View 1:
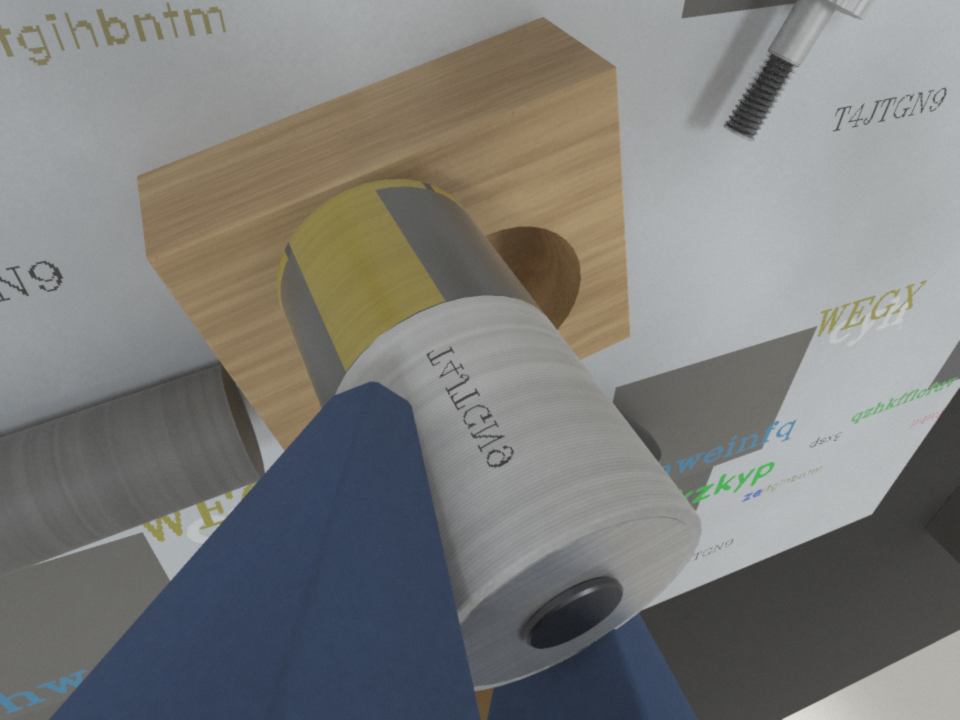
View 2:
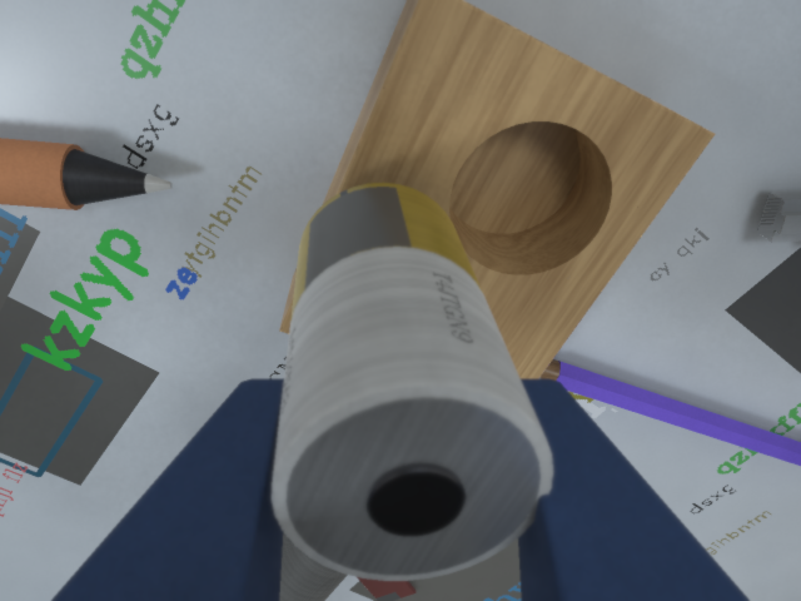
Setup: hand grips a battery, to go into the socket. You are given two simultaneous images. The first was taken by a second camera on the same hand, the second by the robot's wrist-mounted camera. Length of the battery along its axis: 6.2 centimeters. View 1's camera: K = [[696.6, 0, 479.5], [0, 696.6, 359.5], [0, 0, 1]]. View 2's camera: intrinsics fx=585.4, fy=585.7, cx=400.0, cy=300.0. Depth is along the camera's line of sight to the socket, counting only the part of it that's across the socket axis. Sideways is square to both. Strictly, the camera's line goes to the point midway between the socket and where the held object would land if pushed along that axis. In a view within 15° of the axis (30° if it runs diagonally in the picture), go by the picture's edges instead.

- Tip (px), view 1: (380, 271)
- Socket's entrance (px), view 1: (503, 302)
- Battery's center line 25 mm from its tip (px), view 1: (440, 376)
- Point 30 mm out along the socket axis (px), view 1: (575, 405)
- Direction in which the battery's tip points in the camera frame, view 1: [-0.42, -0.66, 0.62]
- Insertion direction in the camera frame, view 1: [-0.38, -0.64, 0.67]
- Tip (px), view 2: (379, 259)
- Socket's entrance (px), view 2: (530, 203)
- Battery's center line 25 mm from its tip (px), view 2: (390, 326)
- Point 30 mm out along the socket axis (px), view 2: (570, 270)
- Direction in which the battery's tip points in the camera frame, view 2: [-0.10, -0.51, 0.85]
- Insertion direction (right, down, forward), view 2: [-0.04, -0.52, 0.86]
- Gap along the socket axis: 8.5 mm
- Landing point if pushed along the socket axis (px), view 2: (379, 241)
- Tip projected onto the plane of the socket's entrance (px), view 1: (366, 243)
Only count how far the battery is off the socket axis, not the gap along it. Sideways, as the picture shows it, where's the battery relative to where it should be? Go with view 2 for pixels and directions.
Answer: Too far left
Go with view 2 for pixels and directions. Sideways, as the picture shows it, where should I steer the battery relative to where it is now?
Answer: Further right
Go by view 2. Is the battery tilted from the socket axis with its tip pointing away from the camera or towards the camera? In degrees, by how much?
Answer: 1° towards
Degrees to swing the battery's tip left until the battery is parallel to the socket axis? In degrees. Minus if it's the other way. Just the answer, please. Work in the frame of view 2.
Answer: -3
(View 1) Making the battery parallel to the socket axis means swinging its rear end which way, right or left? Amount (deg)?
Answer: 1° left
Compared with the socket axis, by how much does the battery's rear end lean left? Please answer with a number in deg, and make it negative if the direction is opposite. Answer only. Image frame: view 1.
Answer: -1
